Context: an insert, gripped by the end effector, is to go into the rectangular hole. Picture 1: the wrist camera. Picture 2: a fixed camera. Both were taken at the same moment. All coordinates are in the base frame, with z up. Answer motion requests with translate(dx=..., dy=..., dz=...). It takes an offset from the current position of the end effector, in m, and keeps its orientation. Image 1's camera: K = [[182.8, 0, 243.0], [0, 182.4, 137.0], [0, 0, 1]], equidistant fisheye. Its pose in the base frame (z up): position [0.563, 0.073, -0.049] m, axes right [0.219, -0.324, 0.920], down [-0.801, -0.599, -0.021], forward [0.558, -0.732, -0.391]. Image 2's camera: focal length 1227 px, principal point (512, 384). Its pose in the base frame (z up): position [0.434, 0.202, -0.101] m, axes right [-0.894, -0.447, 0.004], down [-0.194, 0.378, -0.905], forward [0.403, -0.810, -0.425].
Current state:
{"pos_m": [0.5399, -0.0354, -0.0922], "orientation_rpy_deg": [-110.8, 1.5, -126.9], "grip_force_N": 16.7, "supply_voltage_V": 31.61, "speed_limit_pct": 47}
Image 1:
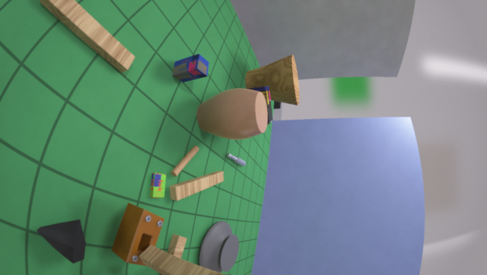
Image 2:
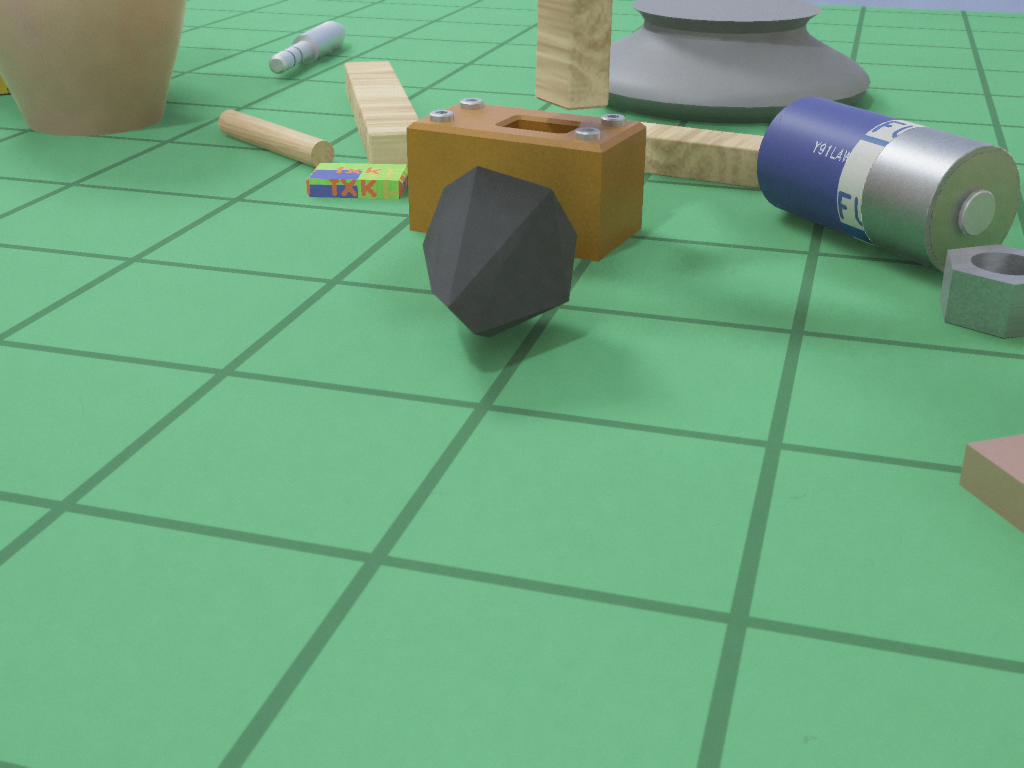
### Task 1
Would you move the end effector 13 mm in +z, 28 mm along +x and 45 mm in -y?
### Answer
translate(dx=0.0280, dy=-0.0450, dz=0.0130)
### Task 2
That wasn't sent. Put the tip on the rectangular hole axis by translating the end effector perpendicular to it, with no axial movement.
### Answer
translate(dx=0.0068, dy=0.0005, dz=0.0000)
